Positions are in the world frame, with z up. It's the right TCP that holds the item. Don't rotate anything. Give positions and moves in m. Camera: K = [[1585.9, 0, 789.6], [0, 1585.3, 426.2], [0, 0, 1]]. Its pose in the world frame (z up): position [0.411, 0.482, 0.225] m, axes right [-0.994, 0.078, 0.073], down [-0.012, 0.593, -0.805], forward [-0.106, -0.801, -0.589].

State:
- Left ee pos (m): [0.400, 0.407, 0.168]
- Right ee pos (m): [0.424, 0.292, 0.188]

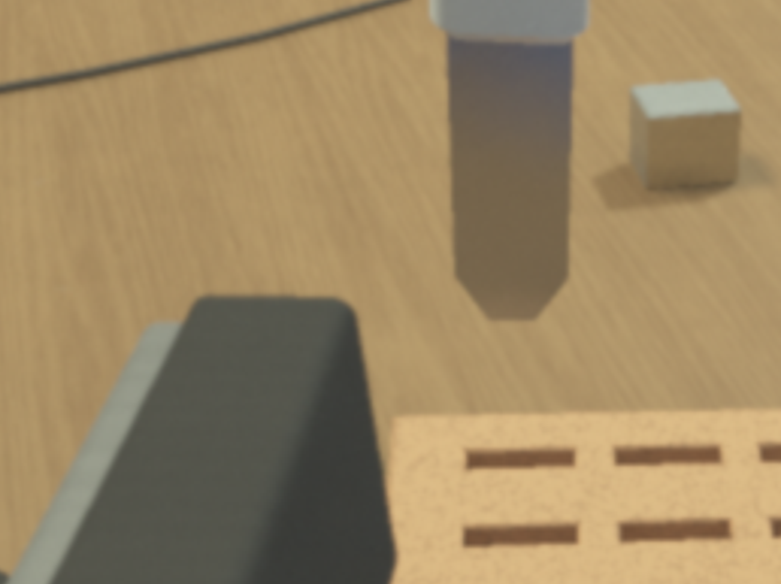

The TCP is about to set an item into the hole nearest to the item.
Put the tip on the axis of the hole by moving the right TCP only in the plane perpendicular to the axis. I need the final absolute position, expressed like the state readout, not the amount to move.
[0.424, 0.294, 0.188]
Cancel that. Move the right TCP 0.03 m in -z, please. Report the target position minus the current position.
[0.000, 0.000, -0.030]
